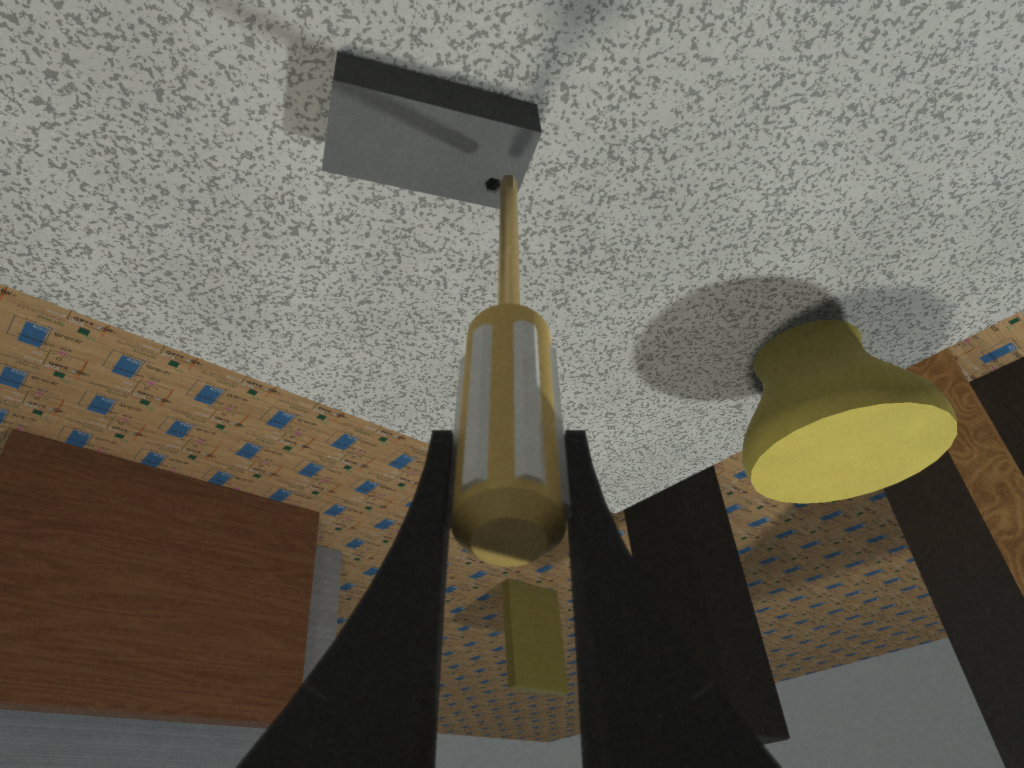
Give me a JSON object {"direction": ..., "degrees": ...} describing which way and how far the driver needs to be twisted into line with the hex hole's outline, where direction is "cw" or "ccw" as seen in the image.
{"direction": "cw", "degrees": 17}
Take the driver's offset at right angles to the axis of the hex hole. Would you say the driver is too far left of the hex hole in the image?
No
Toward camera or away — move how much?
10 mm away from the camera.
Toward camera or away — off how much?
10 mm toward the camera.
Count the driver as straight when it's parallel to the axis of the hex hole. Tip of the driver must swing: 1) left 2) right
1
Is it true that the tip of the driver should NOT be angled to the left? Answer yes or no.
no
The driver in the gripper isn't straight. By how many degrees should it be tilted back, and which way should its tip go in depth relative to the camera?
15°, tip toward the camera
